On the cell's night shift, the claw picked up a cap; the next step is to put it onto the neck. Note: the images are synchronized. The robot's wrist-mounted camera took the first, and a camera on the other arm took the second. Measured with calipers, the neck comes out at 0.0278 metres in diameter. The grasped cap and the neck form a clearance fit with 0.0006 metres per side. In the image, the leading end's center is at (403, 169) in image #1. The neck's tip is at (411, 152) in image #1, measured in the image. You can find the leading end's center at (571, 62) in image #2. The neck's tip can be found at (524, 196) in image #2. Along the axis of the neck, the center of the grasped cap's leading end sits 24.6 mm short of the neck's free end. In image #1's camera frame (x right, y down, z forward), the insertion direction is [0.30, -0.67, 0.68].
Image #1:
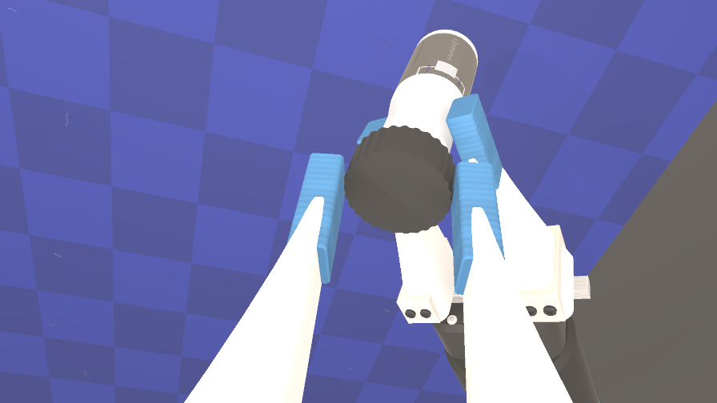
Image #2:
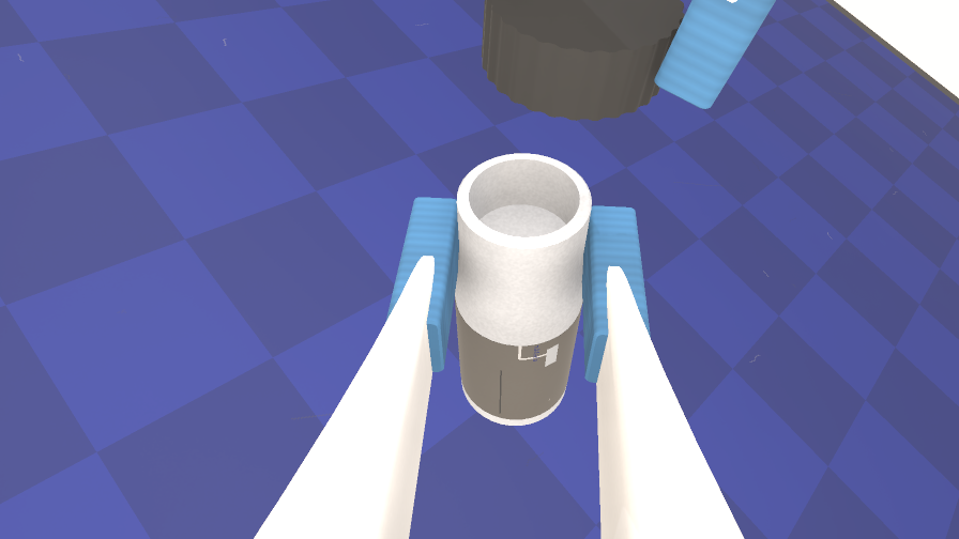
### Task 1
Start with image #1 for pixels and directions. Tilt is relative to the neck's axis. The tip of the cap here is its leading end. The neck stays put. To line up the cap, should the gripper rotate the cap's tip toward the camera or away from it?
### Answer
Rotate the tip 2° toward the camera.

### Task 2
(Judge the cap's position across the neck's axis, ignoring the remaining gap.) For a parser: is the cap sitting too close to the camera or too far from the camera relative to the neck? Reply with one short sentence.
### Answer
It is too close to the camera.

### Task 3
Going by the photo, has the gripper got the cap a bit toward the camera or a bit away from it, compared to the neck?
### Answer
A bit toward the camera, 12.6 mm.
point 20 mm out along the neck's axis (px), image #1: (398, 187)
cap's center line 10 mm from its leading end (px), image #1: (397, 189)
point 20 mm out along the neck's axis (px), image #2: (528, 116)
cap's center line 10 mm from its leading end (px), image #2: (581, 11)
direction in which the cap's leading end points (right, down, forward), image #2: [-0.05, 0.62, 0.78]
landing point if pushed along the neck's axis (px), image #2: (560, 164)
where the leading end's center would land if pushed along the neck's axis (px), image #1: (419, 126)
